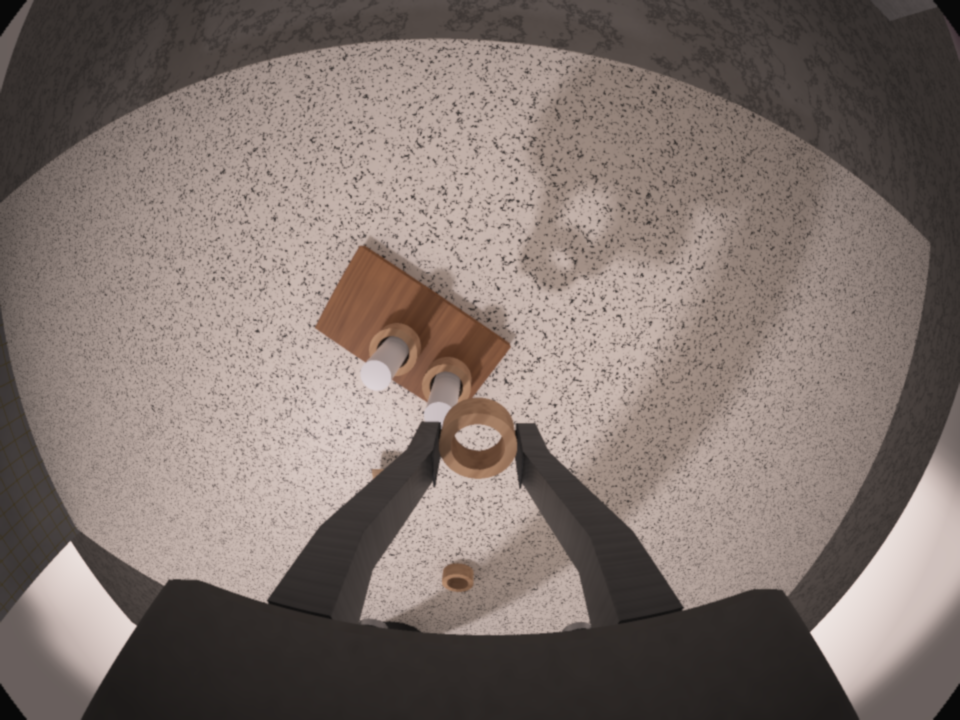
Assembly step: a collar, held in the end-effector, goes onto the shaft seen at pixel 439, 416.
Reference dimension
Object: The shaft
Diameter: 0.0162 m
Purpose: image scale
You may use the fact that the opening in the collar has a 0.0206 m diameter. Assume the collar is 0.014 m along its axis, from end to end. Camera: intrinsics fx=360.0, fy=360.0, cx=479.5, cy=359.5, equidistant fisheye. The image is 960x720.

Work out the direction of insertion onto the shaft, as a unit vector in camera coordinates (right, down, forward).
[0.00, -0.32, 0.95]
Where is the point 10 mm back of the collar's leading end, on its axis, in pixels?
(478, 442)
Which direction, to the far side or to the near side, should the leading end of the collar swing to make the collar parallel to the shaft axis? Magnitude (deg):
0°
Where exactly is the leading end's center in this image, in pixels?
(478, 429)
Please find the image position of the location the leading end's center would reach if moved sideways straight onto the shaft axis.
(431, 450)
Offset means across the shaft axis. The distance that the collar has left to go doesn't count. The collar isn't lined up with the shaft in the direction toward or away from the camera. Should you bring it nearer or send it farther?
Farther
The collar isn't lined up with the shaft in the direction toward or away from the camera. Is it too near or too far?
Too near
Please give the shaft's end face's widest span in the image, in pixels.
32
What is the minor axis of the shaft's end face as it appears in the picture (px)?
28
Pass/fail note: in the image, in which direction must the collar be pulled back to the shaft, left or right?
Left
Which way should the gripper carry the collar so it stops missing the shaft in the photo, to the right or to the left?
It should carry it to the left.
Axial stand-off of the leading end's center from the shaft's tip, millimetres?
32.0 mm
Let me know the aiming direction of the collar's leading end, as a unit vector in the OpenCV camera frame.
[0.00, -0.32, 0.95]
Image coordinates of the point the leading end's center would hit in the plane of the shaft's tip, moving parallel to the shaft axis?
(478, 397)
